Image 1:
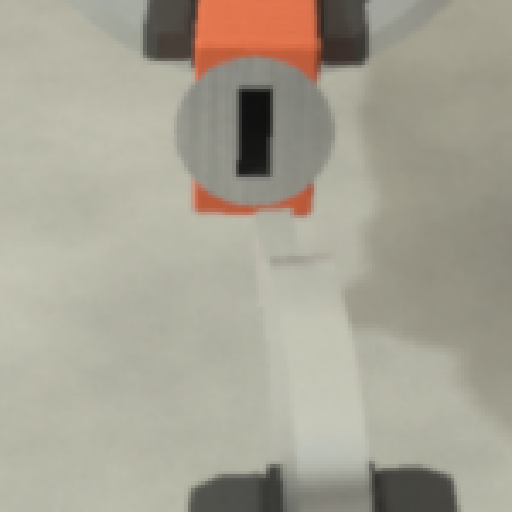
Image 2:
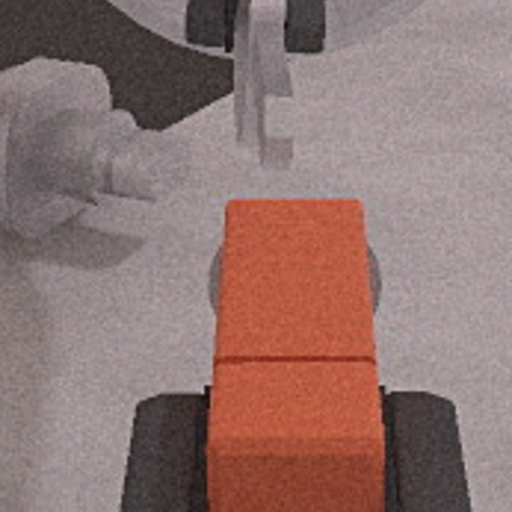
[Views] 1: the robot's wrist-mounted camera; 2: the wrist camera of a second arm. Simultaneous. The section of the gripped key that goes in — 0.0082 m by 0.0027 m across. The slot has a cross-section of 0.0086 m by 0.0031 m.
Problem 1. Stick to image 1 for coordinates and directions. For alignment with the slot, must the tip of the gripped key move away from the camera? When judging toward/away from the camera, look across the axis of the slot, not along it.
yes

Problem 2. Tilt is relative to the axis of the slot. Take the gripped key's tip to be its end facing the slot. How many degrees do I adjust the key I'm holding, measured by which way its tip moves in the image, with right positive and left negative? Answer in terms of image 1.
4.0°

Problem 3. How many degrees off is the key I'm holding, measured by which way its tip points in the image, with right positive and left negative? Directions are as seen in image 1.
-4.0°

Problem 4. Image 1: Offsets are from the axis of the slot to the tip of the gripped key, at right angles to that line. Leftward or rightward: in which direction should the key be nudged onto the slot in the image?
Leftward

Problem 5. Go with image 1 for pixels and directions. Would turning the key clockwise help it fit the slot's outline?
Yes.

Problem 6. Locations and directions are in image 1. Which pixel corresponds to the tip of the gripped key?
[272, 242]

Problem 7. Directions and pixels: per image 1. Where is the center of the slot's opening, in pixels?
[254, 132]

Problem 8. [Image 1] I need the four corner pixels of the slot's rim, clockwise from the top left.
[238, 86], [273, 87], [270, 177], [235, 176]

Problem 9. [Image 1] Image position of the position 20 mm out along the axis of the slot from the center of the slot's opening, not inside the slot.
[253, 226]

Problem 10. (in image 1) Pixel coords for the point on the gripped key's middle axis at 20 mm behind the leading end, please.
[293, 366]

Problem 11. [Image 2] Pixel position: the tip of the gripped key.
[278, 148]

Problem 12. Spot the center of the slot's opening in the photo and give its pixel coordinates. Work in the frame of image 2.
[294, 286]

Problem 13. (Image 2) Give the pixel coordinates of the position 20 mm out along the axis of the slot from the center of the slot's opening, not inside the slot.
[294, 184]

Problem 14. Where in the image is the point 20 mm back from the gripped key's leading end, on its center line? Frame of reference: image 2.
[267, 72]

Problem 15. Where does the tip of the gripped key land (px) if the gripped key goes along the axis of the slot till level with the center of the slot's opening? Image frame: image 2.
[276, 273]

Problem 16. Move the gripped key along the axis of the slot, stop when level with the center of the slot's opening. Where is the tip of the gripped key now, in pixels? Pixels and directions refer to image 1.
[271, 120]
